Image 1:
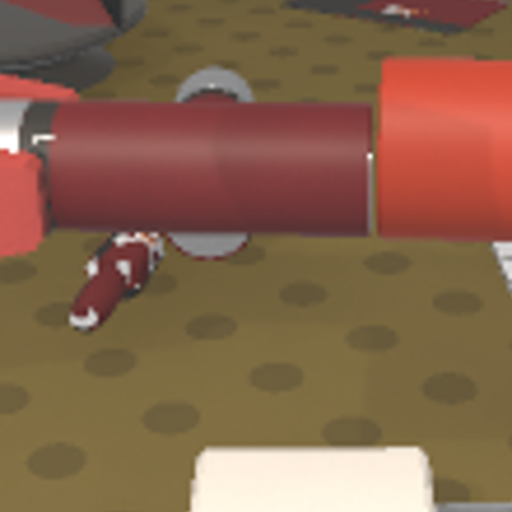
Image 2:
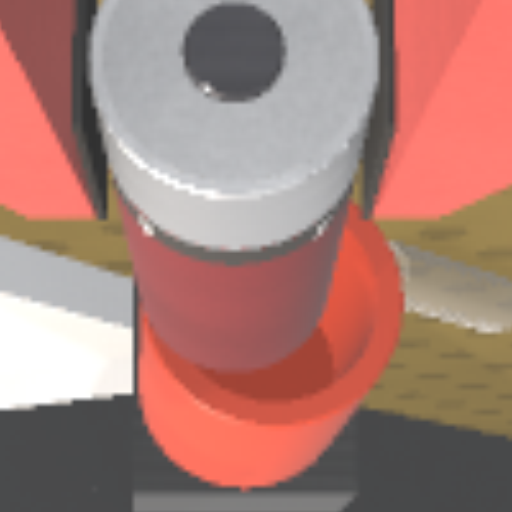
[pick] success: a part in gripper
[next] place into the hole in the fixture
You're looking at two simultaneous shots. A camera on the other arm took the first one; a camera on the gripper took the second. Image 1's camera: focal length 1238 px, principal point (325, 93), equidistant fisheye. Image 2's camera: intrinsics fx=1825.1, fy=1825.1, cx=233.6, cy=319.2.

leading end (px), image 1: (372, 170)
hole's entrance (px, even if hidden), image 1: (381, 148)
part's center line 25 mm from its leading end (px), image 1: (213, 168)
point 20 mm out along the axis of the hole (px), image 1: (257, 144)
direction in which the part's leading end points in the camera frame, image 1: [1.00, 0.01, -0.03]
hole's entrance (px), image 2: (273, 298)
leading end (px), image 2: (234, 278)
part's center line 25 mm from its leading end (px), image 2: (234, 218)
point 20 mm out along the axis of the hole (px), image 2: (289, 253)
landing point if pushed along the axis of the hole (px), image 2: (233, 280)
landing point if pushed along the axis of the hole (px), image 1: (380, 170)
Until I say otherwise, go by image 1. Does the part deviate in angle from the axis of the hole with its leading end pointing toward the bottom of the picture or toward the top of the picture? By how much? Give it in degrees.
1° up
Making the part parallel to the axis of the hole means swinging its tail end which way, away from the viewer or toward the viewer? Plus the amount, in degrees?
3° away
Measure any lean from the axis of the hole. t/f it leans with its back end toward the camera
true
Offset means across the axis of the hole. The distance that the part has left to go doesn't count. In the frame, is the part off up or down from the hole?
down
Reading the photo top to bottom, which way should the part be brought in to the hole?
Toward the top
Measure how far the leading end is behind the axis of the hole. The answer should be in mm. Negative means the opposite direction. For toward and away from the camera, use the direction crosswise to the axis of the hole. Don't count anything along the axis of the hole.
-3.3
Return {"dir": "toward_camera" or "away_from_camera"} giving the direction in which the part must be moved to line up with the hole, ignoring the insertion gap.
{"dir": "away_from_camera"}
